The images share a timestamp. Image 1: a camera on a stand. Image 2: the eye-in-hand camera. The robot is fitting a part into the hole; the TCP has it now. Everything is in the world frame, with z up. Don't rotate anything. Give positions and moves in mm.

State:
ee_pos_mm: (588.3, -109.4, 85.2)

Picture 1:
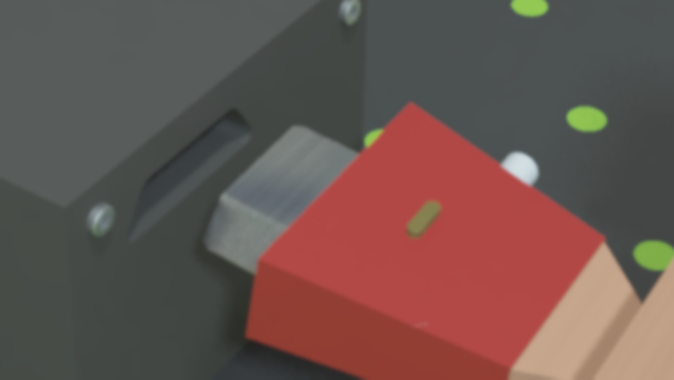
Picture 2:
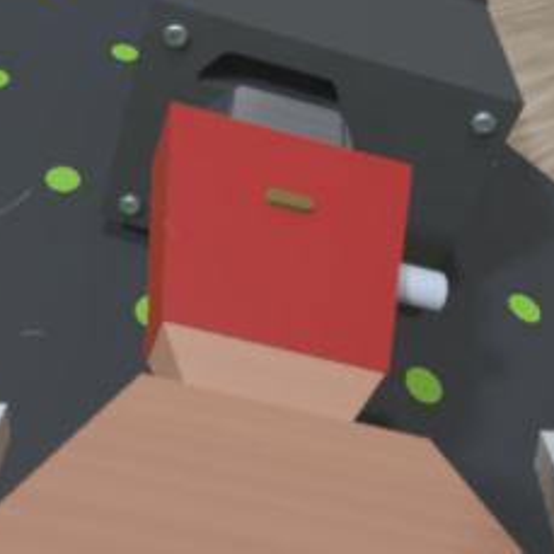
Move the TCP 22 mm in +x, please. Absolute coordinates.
(610.3, -109.4, 85.2)
